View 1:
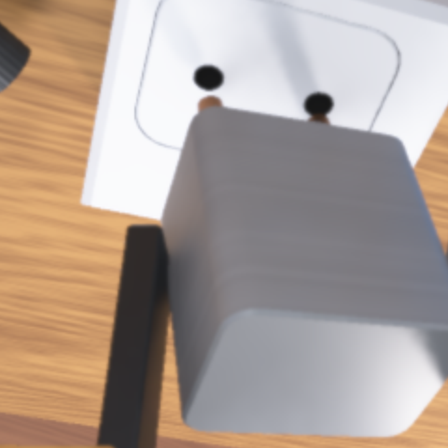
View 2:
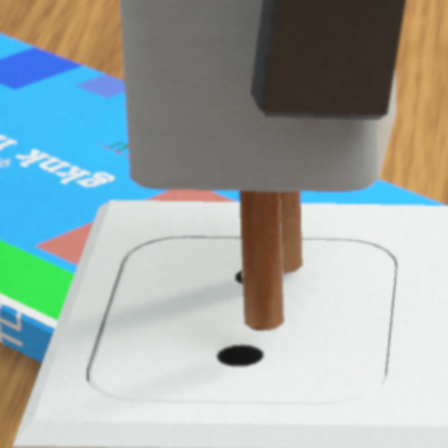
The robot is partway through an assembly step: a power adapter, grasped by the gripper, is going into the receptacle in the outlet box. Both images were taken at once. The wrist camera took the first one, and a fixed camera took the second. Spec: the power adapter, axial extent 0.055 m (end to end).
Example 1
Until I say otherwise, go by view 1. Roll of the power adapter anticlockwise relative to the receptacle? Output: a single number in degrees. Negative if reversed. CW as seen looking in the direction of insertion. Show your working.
Across its tip, its midline runs from (197, 102) to (328, 124)
Matched to the receptacle, that would run from (196, 103) to (328, 123)
So it's rolled about 1° clockwise
Final answer: -1
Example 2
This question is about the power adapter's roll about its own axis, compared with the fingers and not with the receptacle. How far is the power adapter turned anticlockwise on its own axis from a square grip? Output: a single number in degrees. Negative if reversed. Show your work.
Across its tip, its midline runs from (197, 102) to (328, 124)
Square in the fingers, that would run from (195, 121) to (332, 105)
So it's rolled about 20° clockwise
Final answer: -20
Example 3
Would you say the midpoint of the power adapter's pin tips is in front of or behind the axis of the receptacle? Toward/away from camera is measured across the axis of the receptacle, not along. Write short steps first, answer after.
View 1: tip at (264, 113), receptacle at (264, 91)
View 2: tip at (274, 296), receptacle at (248, 315)
Let g be the gap along the axis, d the offset away from view 1's camera, and s the offset to the right in view 1
s ≈ -0.1 mm
In view 1 it looks 3.5 mm out along the axis: 0.58 g + 0.81 d = 3.5
In view 2 it looks 1.9 mm out along the axis: 0.89 g + 0.09 d + 0.46 s = 1.9
Solving: g = 1.9 mm, d = 3.0 mm
Final answer: behind
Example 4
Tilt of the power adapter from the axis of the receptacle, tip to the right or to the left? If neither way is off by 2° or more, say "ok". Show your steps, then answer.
Tip at (264, 113)
50 mm back along its center line: (320, 354)
If it were straight, that would be at (270, 351)
The difference has a component of 50.4 px to the right
At about 7.64 px/mm, that's 50.4 / 7.64 = 6.6 mm
Its back end leans asin(6.6 / 50) = 8° that way, so its tip points to the left
Final answer: left
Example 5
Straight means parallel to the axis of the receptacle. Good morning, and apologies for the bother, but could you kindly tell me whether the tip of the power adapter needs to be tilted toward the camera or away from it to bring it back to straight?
Away
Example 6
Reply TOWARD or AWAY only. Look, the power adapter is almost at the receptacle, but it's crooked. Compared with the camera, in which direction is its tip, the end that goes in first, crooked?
TOWARD
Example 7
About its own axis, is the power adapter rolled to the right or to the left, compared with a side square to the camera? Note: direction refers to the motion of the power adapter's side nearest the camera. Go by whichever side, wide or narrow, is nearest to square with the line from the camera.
right
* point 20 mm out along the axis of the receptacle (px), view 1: (266, 171)
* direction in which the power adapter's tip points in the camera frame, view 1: [-0.16, -0.78, 0.61]
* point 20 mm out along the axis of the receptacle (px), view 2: (241, 150)
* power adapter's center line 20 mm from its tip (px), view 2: (268, 122)
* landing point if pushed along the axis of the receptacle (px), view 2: (275, 312)
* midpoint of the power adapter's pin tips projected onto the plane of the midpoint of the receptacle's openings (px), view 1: (264, 106)
